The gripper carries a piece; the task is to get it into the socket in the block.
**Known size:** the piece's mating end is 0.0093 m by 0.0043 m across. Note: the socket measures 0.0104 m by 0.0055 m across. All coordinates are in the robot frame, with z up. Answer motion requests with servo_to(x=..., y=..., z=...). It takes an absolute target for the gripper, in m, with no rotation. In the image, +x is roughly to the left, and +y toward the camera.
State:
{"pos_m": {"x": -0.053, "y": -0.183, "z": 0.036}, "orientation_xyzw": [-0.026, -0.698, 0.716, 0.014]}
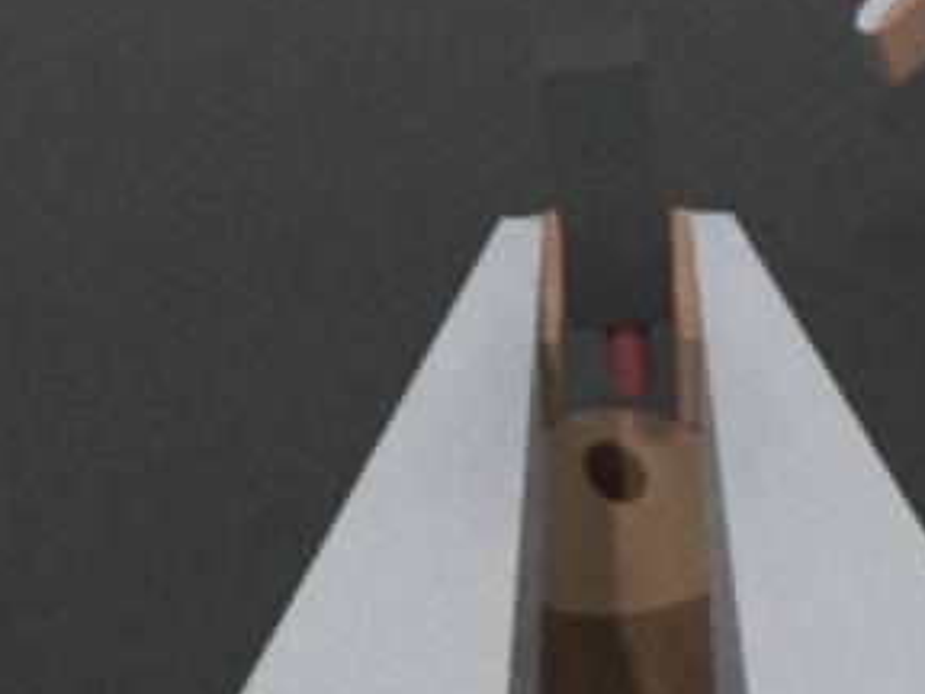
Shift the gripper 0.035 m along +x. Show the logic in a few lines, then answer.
Now at {"x": -0.053, "y": -0.183, "z": 0.036}
Move by {"x": 0.035, "y": 0.000, "z": 0.000}
x: -0.053 + 0.035 = -0.018
y: -0.183 + 0.000 = -0.183
z: 0.036 + 0.000 = 0.036
Answer: servo_to(x=-0.018, y=-0.183, z=0.036)
